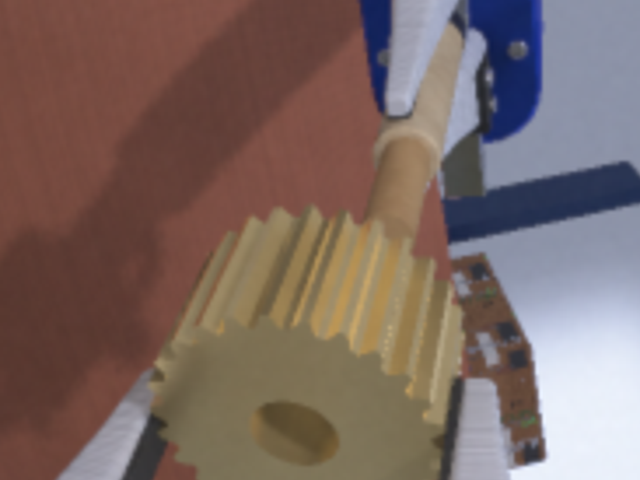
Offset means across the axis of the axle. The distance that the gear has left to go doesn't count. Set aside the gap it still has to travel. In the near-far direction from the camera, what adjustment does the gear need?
Move it farther from the camera.
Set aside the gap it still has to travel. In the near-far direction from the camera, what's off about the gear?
It's too near the camera.
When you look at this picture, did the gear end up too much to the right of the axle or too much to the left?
left
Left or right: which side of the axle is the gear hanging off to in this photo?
left
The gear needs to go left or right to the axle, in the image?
Right
